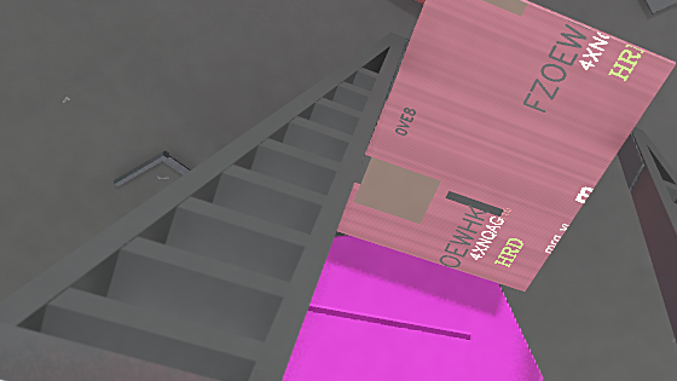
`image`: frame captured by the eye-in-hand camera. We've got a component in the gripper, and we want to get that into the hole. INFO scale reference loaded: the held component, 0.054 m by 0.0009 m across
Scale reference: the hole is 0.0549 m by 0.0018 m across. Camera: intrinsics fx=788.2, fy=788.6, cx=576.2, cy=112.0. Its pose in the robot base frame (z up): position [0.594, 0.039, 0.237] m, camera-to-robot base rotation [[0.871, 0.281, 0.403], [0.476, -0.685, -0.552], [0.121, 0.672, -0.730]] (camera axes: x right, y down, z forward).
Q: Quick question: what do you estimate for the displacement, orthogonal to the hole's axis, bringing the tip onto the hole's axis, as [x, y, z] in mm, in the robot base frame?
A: [-0.1, 0.0, -4.2]
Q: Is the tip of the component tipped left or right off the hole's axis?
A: Right
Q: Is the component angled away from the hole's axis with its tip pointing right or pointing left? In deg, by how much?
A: 3° right
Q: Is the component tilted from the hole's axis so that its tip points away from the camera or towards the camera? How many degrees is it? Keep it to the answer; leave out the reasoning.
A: 1° away
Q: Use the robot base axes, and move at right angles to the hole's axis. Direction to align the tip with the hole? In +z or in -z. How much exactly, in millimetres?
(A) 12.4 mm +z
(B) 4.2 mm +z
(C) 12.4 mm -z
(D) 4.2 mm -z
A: D
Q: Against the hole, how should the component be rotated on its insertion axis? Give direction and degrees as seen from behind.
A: Anticlockwise 10°
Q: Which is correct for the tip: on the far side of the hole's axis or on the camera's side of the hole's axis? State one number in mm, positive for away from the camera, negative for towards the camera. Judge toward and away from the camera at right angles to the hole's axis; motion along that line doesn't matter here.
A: -3.7
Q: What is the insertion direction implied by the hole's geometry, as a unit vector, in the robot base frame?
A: [0.00, -1.00, 0.00]
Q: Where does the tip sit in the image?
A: (432, 261)
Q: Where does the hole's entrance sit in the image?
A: (386, 321)
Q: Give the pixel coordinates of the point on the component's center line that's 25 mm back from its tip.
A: (463, 202)
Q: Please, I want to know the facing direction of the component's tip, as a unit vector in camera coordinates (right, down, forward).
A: [-0.42, 0.70, 0.57]
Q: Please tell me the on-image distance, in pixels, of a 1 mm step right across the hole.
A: 3.3
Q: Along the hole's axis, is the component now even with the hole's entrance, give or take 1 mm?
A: No
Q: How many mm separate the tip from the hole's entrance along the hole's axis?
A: 36.9 mm
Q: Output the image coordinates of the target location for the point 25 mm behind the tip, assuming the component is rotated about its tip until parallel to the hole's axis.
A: (469, 203)
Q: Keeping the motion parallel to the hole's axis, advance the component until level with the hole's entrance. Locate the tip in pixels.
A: (386, 333)
